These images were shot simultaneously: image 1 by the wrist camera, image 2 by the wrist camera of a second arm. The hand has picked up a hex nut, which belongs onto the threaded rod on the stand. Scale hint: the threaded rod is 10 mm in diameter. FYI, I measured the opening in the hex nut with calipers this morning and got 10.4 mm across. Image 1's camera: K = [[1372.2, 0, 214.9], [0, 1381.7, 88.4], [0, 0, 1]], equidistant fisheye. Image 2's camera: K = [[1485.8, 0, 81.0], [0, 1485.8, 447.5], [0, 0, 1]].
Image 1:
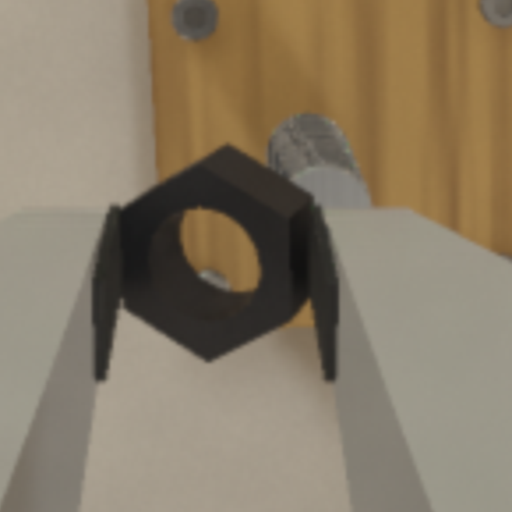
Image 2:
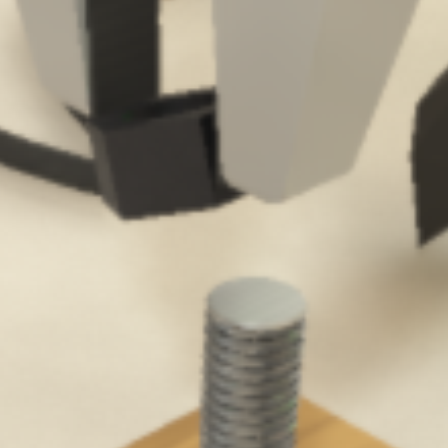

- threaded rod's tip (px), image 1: (324, 212)
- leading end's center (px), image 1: (233, 238)
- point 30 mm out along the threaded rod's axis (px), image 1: (354, 316)
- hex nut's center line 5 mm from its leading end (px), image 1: (215, 254)
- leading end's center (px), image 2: (192, 193)
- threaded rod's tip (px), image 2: (256, 300)
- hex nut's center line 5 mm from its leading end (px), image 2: (182, 142)
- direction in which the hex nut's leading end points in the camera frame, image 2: [0.22, 0.91, 0.35]
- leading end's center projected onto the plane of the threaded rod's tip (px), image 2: (189, 264)
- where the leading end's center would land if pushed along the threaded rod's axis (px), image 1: (232, 215)
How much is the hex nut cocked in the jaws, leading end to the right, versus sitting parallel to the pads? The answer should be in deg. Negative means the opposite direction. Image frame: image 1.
19
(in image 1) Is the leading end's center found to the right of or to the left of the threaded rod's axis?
left
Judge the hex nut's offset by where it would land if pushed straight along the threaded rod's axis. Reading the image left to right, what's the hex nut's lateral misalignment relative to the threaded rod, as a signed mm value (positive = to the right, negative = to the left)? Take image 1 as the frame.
-9.1 mm
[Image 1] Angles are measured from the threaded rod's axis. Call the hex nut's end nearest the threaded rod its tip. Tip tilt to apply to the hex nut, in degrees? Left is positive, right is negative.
+19°
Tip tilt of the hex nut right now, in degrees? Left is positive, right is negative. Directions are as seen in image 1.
-19°
